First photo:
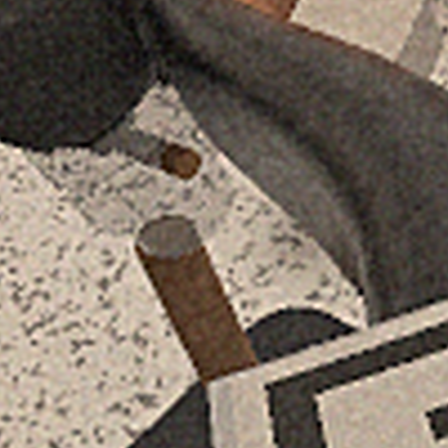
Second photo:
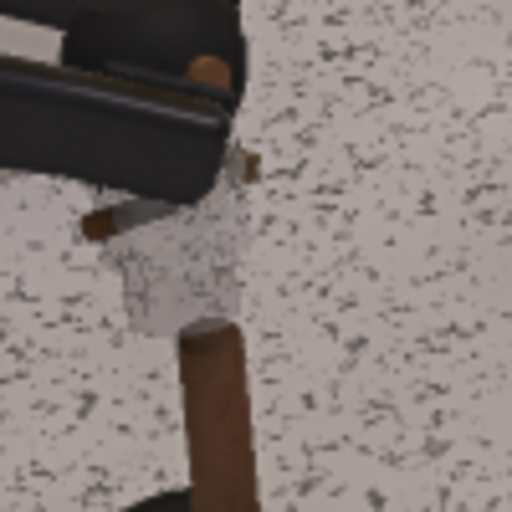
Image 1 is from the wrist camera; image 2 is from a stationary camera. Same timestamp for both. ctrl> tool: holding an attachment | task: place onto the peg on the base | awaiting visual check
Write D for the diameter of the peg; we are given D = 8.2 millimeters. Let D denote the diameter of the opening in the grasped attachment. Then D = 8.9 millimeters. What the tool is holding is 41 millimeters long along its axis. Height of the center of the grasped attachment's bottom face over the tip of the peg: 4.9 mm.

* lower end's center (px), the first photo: [185, 211]
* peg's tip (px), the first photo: [163, 235]
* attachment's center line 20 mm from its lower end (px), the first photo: [97, 110]
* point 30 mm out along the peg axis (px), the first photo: [77, 57]
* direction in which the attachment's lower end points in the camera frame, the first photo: [0.51, 0.67, 0.54]
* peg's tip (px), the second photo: [209, 333]
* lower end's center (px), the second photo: [184, 318]
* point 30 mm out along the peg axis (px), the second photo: [187, 116]
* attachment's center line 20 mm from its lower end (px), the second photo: [165, 158]
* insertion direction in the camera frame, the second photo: [0.08, 0.94, 0.32]
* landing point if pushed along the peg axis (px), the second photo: [188, 353]
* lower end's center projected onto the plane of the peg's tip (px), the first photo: [197, 238]
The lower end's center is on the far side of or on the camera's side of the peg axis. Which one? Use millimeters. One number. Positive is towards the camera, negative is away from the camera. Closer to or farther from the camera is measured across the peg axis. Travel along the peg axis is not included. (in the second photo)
3.9
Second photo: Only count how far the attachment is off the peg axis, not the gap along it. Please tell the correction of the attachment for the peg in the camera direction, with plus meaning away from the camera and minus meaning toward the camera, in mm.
+3.9 mm
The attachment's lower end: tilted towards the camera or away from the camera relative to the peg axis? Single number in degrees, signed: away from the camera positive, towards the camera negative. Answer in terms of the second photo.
-12
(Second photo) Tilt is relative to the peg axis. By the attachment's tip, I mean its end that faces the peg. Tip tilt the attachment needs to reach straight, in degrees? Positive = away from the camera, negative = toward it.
+12°
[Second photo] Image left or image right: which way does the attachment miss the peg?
Image left
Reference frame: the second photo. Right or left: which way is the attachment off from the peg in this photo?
It's off to the left.
